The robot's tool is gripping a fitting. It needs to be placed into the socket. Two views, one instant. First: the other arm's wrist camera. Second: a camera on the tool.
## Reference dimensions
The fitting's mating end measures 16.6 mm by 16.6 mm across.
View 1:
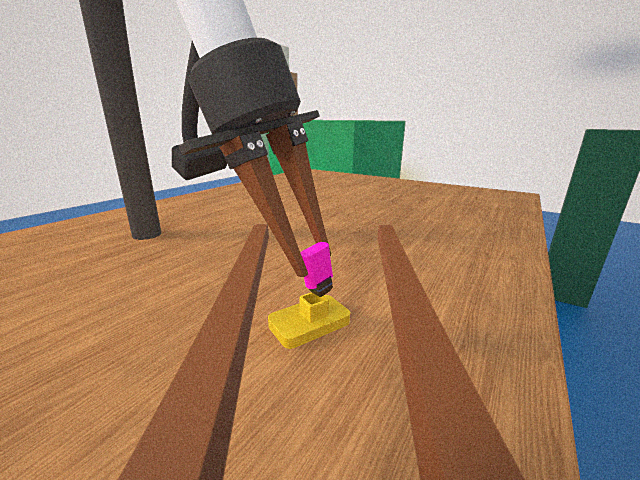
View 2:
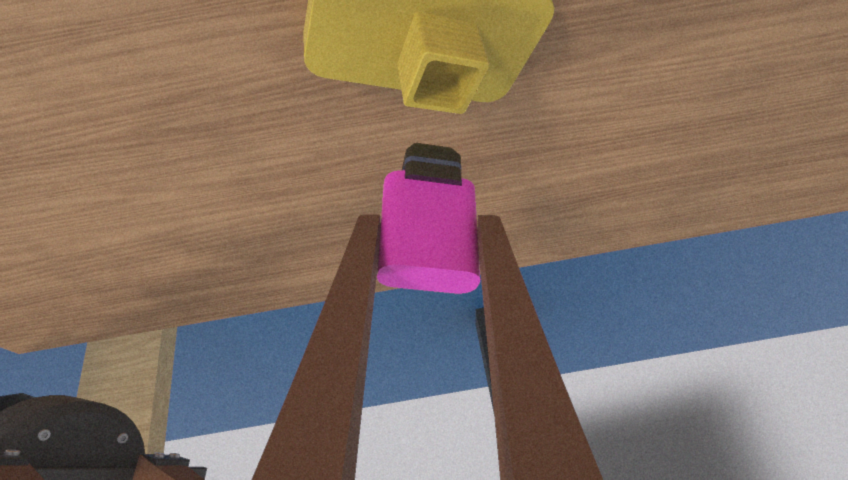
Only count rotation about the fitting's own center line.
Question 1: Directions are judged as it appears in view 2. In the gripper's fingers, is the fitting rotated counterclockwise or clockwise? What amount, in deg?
Clockwise, 11 degrees
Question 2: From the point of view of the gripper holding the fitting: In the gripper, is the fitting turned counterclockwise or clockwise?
Clockwise
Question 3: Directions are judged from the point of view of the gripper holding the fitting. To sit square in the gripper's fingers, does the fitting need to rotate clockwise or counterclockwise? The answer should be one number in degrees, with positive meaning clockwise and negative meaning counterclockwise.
-11
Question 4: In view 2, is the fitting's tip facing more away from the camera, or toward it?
Away
